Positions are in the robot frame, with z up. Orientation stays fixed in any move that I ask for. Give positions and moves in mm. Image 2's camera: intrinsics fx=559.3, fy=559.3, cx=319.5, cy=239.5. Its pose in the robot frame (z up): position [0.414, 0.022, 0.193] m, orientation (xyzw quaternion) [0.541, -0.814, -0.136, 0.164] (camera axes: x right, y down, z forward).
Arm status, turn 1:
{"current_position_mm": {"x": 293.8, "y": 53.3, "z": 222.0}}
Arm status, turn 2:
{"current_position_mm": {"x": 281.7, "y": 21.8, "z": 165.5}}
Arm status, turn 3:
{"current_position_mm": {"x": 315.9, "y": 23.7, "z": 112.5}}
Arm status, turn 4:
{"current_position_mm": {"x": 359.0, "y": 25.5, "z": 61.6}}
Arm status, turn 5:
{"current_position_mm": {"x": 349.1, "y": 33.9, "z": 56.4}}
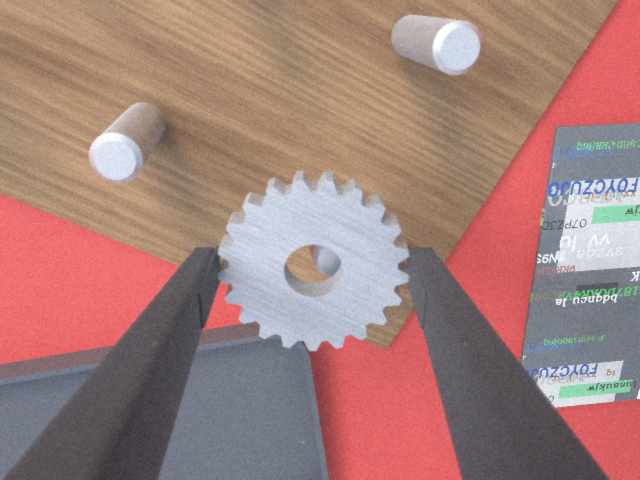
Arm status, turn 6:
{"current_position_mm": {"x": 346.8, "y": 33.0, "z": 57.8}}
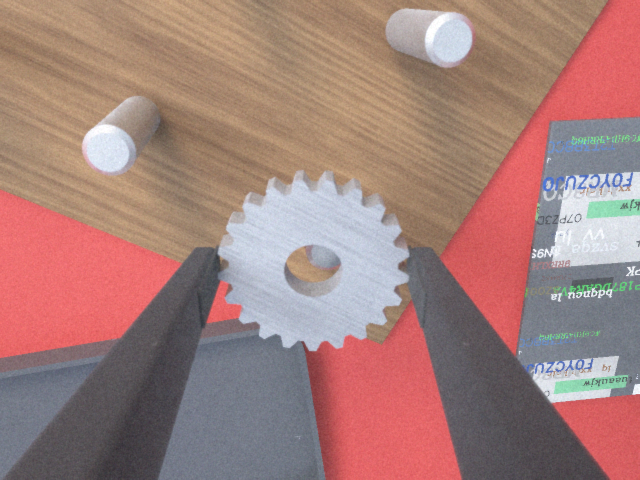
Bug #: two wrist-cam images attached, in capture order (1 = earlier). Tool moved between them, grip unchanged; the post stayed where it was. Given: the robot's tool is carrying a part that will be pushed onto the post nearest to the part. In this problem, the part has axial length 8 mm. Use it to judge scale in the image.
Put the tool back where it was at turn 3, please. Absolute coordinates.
{"x": 315.9, "y": 23.7, "z": 112.5}
